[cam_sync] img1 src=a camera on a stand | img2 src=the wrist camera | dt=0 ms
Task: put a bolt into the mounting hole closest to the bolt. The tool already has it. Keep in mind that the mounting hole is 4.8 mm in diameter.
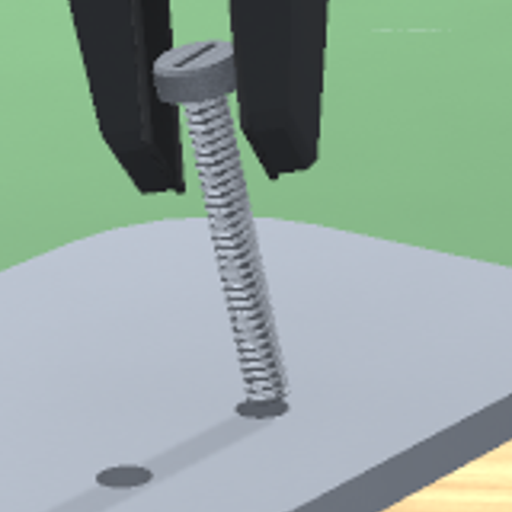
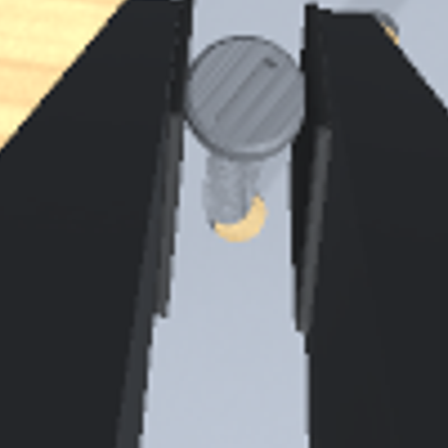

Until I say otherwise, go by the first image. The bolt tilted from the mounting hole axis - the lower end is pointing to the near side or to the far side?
Far side
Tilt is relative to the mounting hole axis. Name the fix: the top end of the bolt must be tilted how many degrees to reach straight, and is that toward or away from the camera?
3 degrees away from the camera
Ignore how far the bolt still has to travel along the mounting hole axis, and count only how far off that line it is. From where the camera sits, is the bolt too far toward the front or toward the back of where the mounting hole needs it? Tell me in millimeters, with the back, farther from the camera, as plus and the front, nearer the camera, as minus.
-0.6 mm
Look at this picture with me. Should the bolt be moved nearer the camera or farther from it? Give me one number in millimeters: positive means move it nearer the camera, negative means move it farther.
-0.6 mm
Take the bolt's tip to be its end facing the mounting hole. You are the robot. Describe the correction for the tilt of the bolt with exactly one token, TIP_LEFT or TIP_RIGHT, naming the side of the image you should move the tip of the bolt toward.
TIP_LEFT
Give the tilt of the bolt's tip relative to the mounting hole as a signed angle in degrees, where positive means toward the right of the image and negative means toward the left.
+9°
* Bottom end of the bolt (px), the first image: (268, 395)
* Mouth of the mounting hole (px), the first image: (262, 408)
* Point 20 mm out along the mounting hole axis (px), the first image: (254, 190)
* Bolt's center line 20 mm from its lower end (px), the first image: (223, 184)
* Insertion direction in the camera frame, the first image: [0.02, 0.95, 0.30]
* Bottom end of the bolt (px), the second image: (227, 202)
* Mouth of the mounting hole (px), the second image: (236, 212)
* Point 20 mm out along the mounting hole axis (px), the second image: (203, 168)
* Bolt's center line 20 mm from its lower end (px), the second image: (237, 139)
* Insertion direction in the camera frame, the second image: [0.26, 0.33, 0.91]
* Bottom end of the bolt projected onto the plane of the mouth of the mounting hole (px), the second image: (229, 204)
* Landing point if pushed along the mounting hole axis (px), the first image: (269, 410)
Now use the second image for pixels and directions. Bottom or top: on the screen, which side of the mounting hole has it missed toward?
top
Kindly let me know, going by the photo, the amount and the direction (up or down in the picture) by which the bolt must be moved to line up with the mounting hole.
Down, 0.6 mm
